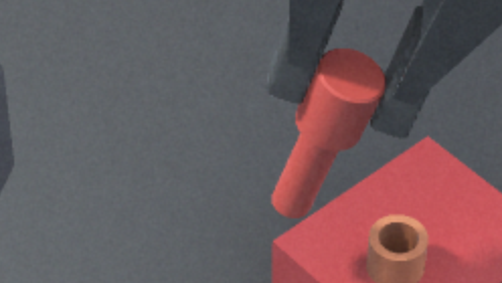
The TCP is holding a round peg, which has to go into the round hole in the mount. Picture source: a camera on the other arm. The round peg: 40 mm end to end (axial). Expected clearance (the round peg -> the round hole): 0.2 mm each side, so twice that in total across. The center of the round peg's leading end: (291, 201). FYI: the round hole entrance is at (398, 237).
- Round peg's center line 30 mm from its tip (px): (336, 107)
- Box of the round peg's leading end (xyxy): [271, 185, 310, 218]
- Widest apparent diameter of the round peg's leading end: 40 px
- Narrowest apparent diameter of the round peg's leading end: 30 px
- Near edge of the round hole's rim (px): (398, 253)
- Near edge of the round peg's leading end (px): (289, 217)
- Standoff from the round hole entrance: 10.8 mm
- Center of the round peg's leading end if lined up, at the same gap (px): (402, 203)
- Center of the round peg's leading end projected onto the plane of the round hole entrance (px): (290, 236)
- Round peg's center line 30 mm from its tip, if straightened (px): (294, 95)
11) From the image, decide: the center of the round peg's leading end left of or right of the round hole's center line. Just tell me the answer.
Left
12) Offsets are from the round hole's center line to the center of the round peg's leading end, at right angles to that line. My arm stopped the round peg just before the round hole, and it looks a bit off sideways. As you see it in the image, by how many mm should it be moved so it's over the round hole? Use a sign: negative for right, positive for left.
-22.2 mm
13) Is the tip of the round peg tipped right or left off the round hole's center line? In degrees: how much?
Left, 15 deg
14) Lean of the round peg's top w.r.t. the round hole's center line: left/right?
Right
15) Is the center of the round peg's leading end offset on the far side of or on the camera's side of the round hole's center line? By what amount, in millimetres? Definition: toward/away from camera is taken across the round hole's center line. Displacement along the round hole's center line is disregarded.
Camera's side, 1.7 mm
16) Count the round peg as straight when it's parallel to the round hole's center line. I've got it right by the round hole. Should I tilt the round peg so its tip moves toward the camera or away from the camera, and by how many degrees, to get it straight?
Tip toward the camera, 2°
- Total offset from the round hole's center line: 22.3 mm
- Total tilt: 16 deg
